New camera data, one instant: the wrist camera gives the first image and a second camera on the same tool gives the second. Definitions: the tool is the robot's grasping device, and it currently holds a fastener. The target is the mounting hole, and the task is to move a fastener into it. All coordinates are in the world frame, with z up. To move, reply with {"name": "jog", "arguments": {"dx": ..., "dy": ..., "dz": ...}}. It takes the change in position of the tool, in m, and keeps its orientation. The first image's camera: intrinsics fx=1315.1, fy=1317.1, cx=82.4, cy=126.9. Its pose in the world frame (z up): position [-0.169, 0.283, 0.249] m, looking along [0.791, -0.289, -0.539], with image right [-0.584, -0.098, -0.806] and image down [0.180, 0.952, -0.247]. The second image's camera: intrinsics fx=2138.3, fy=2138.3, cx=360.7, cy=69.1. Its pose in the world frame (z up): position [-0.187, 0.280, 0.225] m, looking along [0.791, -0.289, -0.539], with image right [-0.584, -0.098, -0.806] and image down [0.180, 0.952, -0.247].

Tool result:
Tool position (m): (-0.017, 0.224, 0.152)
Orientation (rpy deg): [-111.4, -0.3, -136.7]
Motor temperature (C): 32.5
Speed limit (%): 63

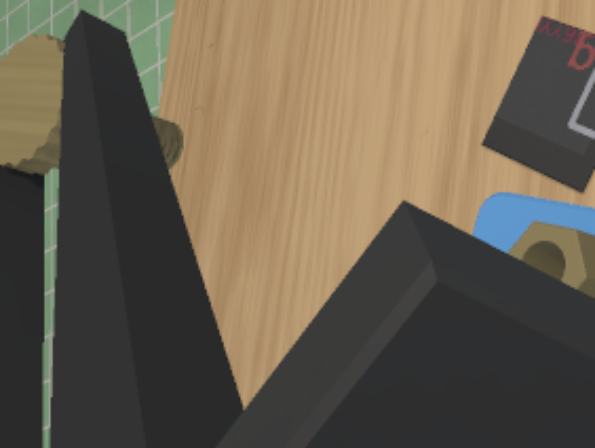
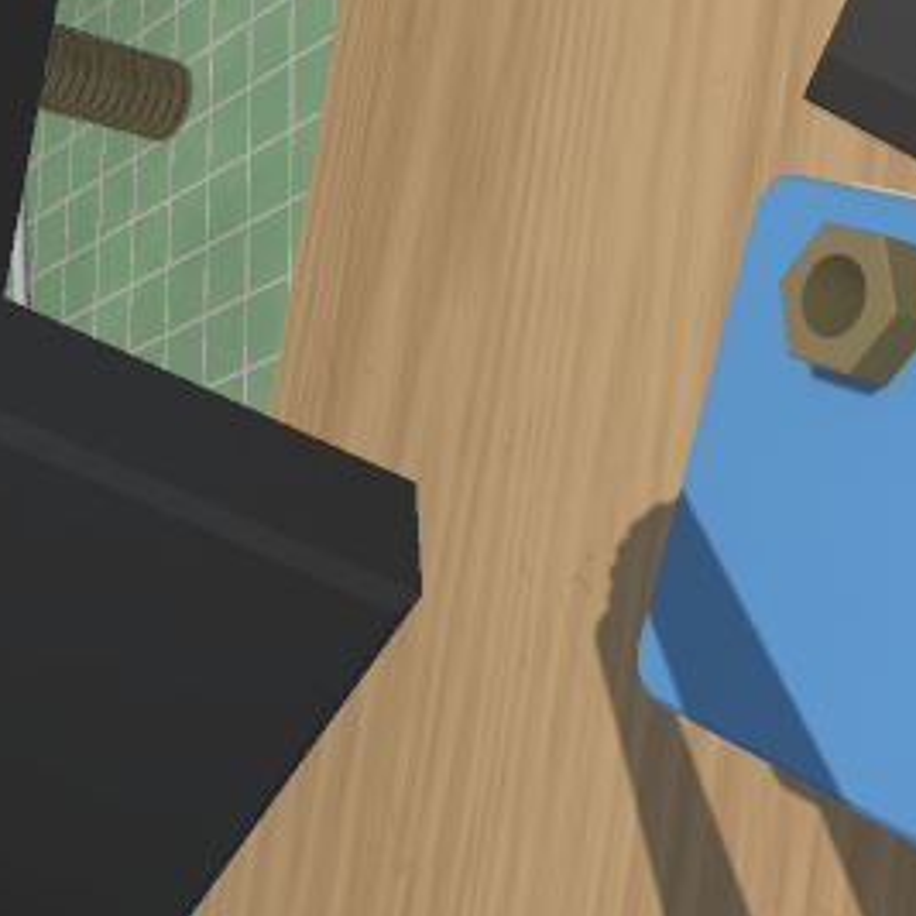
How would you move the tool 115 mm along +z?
{"name": "jog", "arguments": {"dx": 0.000, "dy": 0.000, "dz": 0.115}}
